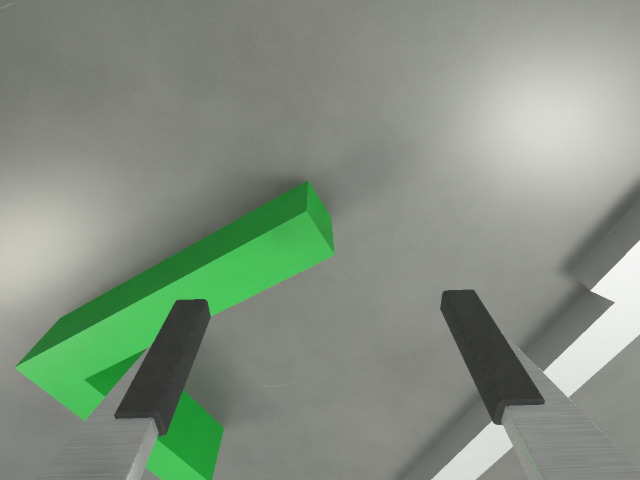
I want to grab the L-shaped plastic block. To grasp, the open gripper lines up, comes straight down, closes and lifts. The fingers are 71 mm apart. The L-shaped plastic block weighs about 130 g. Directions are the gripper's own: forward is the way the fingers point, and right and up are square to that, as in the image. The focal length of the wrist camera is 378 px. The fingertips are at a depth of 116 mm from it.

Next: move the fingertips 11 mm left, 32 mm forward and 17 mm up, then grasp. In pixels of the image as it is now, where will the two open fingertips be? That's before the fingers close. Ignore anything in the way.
(194, 214) and (390, 207)

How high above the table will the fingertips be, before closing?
23 mm

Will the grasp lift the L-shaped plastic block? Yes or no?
No

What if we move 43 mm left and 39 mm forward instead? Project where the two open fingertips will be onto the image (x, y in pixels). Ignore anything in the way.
(126, 251) and (304, 244)

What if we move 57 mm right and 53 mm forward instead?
(372, 227) and (537, 220)

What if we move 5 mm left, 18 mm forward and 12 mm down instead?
(214, 303) and (409, 296)
